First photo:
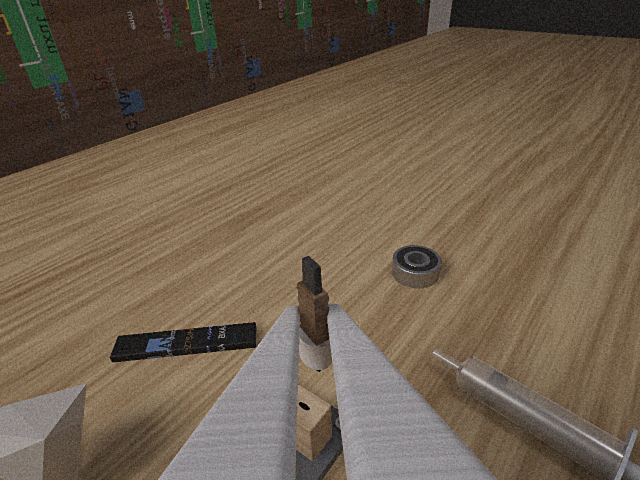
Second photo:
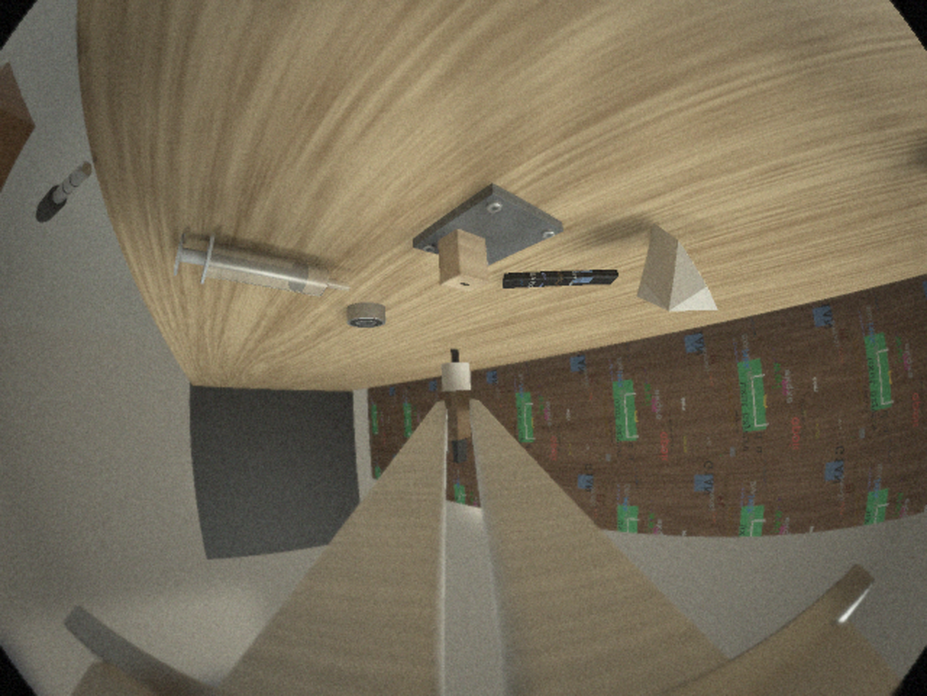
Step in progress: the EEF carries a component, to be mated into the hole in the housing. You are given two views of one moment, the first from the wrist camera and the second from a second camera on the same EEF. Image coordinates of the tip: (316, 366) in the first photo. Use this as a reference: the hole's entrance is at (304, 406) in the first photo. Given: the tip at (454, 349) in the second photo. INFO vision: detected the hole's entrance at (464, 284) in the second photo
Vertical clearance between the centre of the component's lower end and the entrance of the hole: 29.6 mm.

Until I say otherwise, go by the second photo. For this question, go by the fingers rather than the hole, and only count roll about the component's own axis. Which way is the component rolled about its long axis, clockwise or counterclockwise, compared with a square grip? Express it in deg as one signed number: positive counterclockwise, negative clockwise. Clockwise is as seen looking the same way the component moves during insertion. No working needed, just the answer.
30
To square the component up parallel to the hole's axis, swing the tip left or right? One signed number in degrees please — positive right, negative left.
0
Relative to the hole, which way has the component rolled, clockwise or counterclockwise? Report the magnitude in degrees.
clockwise, 20°
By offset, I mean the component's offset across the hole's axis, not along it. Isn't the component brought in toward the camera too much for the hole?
Yes
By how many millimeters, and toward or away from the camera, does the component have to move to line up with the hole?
4.5 mm away from the camera.
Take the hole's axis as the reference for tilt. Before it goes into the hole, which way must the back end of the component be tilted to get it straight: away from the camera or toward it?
The back end must be tilted 2° toward the camera.
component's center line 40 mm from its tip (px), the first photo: (311, 278)
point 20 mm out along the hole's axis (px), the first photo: (301, 374)
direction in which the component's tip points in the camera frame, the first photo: [0.03, 0.84, 0.54]
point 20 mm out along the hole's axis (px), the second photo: (467, 328)
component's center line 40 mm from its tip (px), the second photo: (459, 447)
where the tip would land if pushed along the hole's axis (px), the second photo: (451, 281)
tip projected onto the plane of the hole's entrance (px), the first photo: (319, 415)
